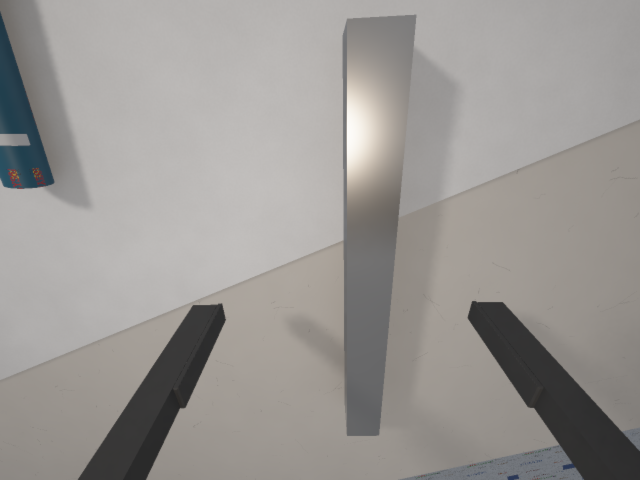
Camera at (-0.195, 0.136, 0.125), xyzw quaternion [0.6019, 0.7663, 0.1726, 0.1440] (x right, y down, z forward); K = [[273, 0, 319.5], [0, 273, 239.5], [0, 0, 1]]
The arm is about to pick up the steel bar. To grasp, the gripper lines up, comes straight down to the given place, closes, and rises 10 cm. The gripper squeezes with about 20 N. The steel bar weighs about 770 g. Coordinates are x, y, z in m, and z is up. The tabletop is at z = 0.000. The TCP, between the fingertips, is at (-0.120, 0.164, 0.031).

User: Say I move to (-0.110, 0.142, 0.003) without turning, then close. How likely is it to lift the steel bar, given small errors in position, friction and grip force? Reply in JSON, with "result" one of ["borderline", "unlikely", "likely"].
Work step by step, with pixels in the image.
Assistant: Open fingertips: (198, 282) and (397, 280)
Their height above the table: 0.003 m
Way in: clear.
The fingers overlap it by 0.019 m from their tips.
Width at the pads: 0.020 m
Once gripped, the pads press on it head-on.
Weight: about 770 g
Center of mass: (365, 288), 0.001 m horizontally from the middle of where it's gripped
The pads can hold that.
Answer: {"result": "likely"}
